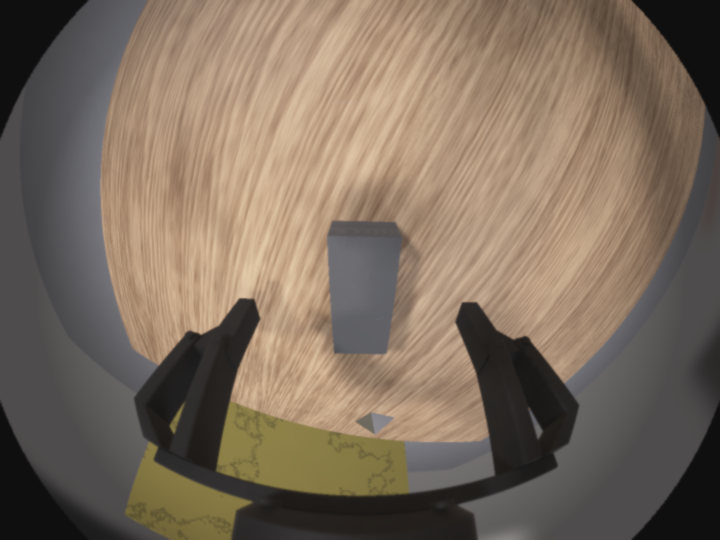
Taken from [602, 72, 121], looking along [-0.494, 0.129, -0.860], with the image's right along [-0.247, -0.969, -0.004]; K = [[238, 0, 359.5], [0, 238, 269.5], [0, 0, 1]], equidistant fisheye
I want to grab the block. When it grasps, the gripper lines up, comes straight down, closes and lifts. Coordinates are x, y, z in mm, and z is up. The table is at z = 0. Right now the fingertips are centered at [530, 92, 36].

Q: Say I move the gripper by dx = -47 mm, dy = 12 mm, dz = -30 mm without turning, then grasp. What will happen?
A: It's held firmly, and lifts cleanly.

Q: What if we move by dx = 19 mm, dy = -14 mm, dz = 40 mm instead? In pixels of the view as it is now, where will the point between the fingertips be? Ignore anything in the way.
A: [385, 345]

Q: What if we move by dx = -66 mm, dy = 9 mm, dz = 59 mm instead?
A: [371, 471]

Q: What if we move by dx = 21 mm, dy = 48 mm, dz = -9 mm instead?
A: [259, 287]

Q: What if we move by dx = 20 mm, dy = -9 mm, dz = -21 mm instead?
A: [366, 253]
